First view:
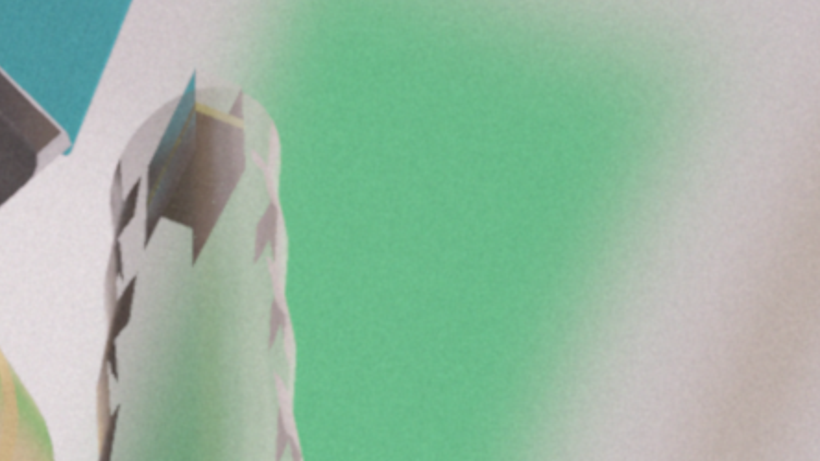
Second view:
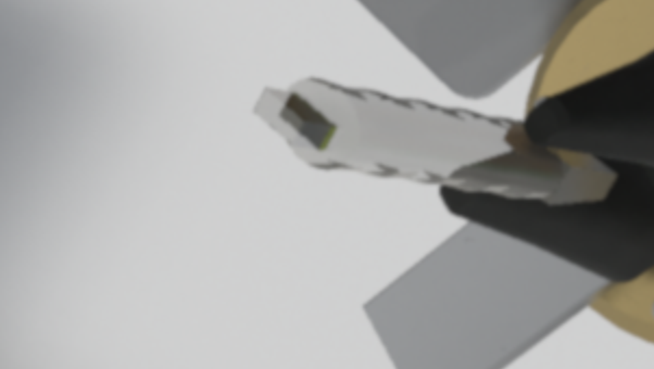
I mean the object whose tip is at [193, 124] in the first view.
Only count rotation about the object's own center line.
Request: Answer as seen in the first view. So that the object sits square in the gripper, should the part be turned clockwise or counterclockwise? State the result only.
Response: Counterclockwise

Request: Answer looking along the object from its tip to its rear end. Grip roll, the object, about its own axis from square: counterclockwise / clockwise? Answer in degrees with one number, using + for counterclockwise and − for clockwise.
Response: 24
